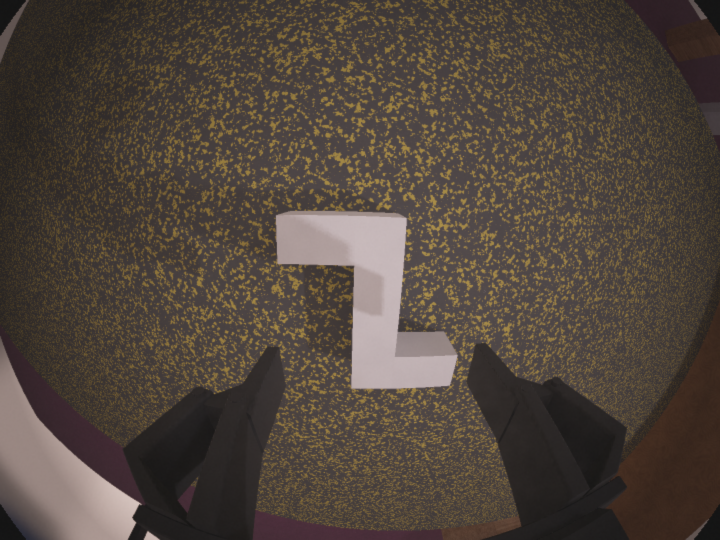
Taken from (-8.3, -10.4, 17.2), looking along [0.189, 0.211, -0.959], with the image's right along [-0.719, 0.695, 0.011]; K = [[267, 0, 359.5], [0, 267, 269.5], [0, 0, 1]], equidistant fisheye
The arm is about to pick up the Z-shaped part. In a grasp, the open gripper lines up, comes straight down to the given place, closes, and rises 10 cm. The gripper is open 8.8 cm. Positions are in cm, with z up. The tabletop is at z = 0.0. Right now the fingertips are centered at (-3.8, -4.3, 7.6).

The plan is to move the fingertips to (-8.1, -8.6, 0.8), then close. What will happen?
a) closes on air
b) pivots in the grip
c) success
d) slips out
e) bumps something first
e

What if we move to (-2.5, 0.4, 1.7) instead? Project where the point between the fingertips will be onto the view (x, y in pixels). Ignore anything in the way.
(403, 365)

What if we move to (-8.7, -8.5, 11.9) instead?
(435, 247)

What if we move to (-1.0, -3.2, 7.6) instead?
(353, 412)

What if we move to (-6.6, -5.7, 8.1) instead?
(410, 315)
